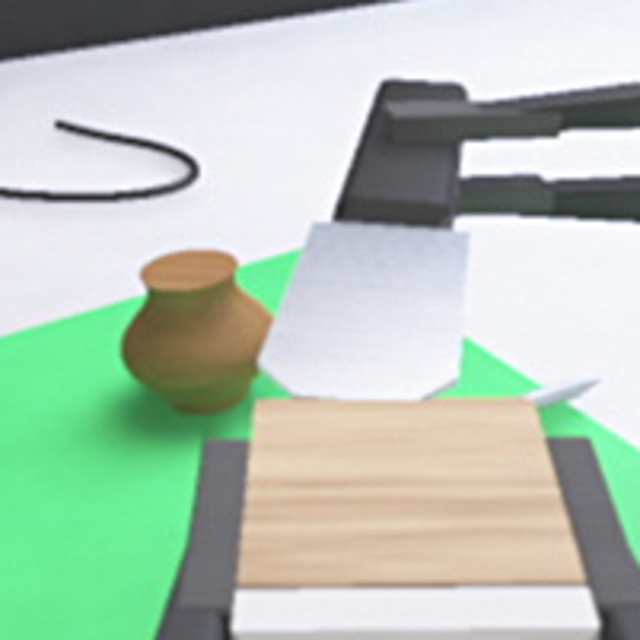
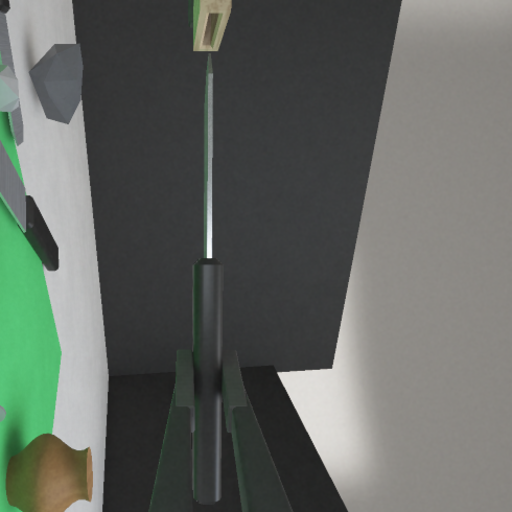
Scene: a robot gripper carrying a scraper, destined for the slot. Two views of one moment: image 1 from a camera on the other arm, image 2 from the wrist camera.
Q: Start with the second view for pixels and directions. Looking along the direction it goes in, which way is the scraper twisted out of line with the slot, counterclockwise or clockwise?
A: It's twisted 2° counterclockwise out of line.
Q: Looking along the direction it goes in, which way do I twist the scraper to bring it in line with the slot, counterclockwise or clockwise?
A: Twist it 2° clockwise.
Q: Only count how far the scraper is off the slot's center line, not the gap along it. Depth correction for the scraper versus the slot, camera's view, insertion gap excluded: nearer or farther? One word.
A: nearer
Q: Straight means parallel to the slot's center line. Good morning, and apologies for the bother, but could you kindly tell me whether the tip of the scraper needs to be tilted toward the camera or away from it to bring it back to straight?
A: Toward
